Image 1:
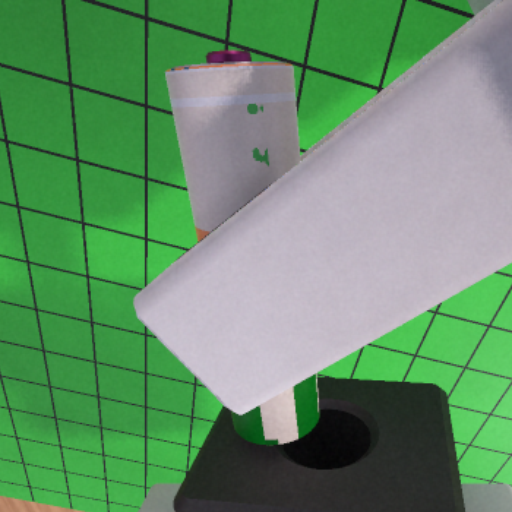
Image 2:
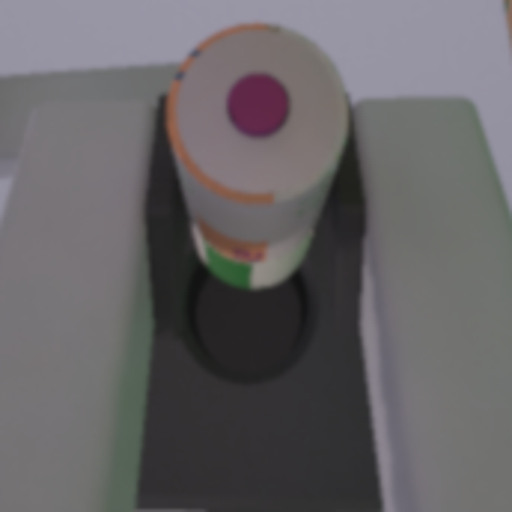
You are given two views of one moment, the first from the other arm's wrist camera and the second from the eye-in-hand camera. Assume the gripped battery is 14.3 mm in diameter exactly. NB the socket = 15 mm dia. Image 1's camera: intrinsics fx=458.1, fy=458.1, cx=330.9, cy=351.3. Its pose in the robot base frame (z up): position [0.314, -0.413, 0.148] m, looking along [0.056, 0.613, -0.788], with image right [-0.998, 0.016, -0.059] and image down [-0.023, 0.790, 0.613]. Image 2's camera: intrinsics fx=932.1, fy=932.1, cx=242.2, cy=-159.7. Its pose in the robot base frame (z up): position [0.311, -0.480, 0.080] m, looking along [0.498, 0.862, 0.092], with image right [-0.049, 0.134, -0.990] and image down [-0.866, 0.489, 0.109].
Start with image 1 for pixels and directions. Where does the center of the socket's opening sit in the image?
(326, 430)
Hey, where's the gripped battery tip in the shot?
(277, 418)
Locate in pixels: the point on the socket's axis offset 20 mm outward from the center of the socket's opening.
(323, 323)
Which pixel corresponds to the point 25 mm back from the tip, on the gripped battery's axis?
(258, 276)
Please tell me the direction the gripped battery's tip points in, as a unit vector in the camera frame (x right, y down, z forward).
[0.05, 0.87, 0.50]
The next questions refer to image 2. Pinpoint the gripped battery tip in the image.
(252, 225)
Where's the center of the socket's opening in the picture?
(246, 300)
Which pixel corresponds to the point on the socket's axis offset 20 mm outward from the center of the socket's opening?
(244, 285)
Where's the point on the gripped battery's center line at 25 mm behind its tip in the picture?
(254, 179)
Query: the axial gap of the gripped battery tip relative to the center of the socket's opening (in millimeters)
1.5
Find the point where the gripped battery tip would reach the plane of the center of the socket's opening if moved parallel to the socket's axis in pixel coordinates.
(252, 226)
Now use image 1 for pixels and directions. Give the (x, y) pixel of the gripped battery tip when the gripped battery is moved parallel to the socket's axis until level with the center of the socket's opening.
(277, 425)
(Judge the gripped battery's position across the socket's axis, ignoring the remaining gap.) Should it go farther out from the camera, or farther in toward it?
Farther in toward the camera, 2.4 mm.
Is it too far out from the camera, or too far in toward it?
Too far out from the camera, 2.4 mm.
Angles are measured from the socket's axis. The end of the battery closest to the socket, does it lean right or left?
It leans right.
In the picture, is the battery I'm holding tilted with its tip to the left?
No
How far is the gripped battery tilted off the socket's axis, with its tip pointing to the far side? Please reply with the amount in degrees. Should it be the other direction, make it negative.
-1.2
